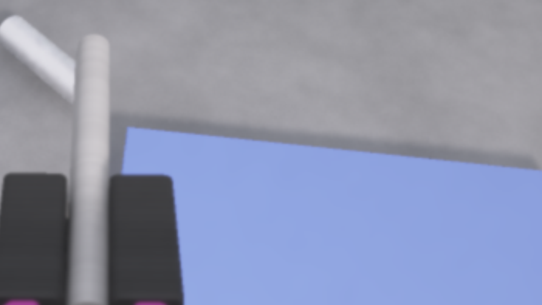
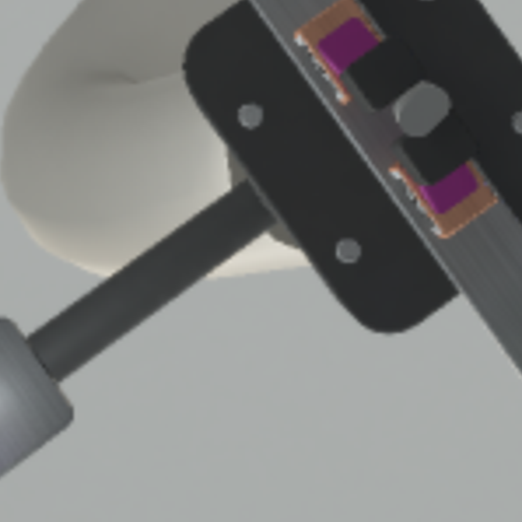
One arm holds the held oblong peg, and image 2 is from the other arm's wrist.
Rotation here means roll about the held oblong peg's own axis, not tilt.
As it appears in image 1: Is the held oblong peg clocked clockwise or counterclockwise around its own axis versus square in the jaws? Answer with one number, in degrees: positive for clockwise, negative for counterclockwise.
10

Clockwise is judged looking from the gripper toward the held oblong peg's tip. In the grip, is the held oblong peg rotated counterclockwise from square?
no

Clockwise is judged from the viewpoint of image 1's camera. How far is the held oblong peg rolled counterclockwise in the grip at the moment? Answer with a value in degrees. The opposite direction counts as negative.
-10

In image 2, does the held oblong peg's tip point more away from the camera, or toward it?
toward

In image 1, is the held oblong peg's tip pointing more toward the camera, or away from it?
away

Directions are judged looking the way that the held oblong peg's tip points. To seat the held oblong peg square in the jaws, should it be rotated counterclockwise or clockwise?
counterclockwise
